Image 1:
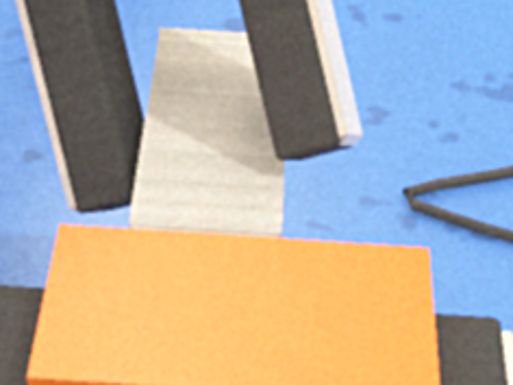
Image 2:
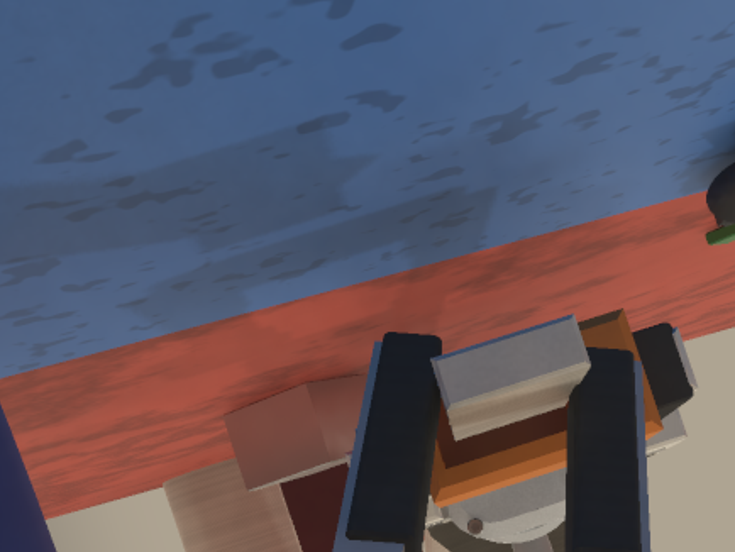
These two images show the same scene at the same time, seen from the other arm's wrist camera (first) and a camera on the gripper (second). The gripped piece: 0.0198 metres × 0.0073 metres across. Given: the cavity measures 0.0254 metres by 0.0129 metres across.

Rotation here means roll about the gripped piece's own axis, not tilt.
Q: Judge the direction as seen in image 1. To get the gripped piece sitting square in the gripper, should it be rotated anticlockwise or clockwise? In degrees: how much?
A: anticlockwise, 22°

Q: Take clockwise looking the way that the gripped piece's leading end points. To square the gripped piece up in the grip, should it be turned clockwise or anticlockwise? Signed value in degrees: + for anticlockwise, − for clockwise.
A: -22

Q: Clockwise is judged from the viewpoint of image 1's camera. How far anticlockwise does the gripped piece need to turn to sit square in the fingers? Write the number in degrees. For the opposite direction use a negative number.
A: +22

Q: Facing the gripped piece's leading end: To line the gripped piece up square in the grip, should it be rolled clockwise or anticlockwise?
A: anticlockwise
